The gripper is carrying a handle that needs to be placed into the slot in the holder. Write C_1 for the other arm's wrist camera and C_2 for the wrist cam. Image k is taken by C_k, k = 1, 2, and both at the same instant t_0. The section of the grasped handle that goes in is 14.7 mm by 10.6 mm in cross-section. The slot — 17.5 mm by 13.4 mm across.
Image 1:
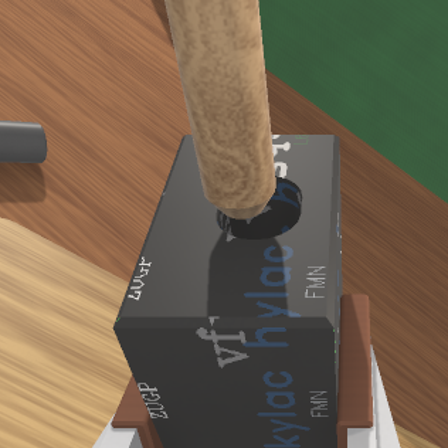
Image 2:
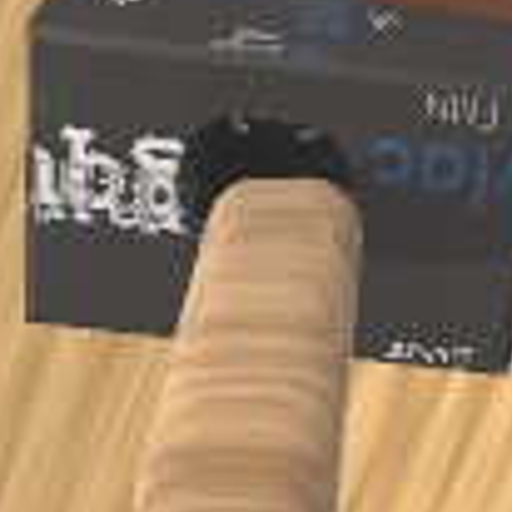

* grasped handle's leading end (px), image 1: (243, 201)
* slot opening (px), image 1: (259, 205)
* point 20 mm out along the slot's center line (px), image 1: (243, 82)
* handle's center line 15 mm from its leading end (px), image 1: (229, 109)
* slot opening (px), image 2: (265, 187)
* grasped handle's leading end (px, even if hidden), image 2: (287, 219)
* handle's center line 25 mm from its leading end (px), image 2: (270, 313)
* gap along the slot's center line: 2.5 mm
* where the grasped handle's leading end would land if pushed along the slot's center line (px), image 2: (289, 211)
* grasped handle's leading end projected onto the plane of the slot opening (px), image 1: (245, 214)
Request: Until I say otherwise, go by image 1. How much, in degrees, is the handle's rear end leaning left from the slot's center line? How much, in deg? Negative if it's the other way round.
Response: -0.5
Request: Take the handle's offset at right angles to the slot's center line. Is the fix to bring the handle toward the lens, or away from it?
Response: Away from the lens, 2.0 mm.
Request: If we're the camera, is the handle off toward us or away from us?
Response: toward us
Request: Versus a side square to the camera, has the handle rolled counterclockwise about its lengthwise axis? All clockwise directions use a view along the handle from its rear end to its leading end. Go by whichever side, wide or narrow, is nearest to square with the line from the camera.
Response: no
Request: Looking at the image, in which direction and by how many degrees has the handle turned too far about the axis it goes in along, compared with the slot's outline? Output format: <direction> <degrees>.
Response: counterclockwise 7.2
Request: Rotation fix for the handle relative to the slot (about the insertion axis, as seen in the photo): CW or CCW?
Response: CW
